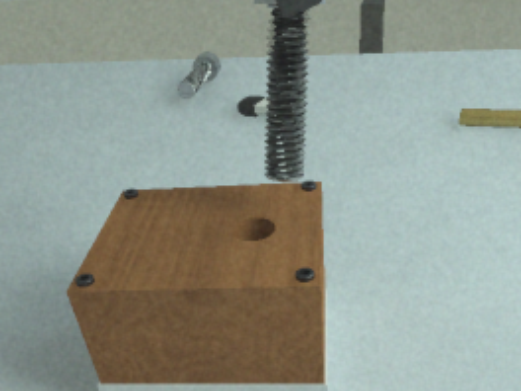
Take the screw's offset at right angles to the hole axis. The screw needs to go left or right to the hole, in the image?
Left
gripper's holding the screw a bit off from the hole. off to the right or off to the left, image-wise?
to the right
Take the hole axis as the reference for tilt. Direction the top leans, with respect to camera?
Away from the camera.
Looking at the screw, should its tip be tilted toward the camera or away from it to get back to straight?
away
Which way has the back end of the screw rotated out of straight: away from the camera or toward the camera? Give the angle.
Away from the camera, 11°
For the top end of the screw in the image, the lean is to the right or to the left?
right
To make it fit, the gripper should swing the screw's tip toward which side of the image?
Right
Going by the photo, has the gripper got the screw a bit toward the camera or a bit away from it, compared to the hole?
A bit away from the camera, 13.6 mm.
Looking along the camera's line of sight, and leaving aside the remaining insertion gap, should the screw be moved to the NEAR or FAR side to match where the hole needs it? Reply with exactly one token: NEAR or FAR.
NEAR
